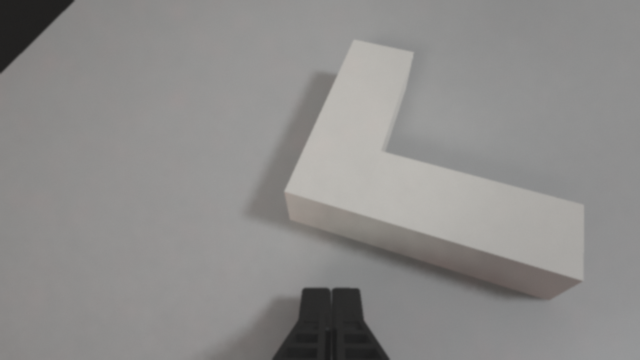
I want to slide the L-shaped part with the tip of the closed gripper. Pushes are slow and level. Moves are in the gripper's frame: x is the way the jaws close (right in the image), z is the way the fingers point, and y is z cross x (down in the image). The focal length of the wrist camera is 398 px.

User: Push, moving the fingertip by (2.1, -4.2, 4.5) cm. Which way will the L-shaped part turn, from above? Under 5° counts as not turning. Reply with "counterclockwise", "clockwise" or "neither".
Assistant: clockwise
